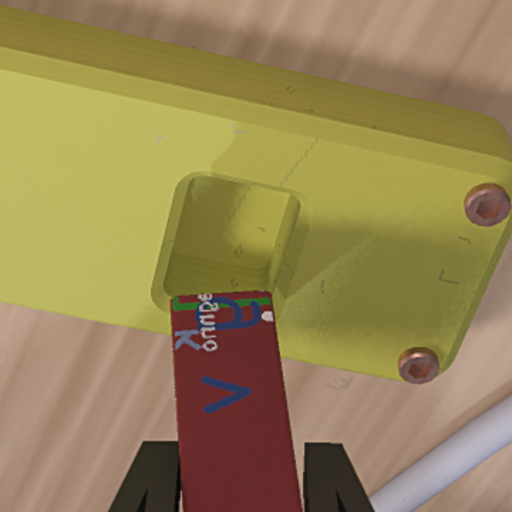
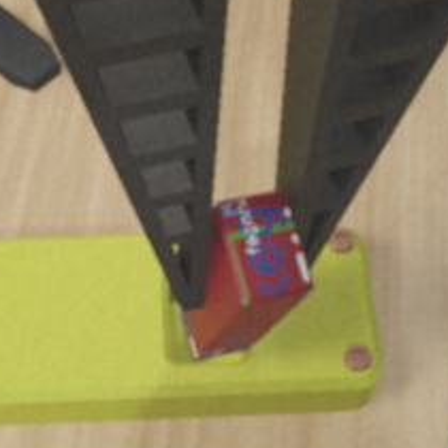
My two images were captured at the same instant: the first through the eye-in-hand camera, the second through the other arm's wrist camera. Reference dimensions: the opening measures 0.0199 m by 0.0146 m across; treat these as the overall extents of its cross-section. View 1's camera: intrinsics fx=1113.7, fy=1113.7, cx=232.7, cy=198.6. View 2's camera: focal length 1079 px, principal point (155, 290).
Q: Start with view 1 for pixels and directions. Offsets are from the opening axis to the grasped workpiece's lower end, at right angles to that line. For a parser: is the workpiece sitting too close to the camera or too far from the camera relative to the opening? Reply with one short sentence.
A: It is too far from the camera.

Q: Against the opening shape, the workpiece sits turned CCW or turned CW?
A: CCW

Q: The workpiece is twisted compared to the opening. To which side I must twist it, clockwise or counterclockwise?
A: Clockwise

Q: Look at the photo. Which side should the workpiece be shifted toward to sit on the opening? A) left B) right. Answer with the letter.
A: B

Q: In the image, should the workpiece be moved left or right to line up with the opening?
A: Right

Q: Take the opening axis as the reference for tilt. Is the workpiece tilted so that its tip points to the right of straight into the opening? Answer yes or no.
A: no

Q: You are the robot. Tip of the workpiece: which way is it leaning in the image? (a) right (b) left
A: b

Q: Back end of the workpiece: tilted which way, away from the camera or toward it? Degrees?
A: Away from the camera, 14.3°

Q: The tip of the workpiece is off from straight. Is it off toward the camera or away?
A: toward

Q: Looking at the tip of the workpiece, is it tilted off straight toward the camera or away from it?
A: Toward
